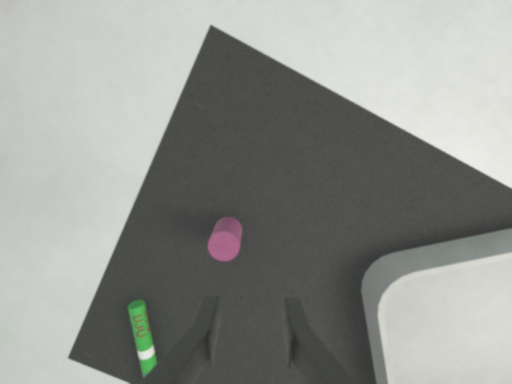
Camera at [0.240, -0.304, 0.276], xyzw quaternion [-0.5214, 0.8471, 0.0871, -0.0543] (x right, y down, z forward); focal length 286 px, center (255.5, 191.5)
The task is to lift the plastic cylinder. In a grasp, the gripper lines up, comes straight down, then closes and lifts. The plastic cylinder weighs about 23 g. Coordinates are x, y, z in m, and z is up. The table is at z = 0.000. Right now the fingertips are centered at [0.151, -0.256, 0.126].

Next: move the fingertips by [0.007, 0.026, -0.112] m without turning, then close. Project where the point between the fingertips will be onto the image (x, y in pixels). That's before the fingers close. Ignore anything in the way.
[226, 244]

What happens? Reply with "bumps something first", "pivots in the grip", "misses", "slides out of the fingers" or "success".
success
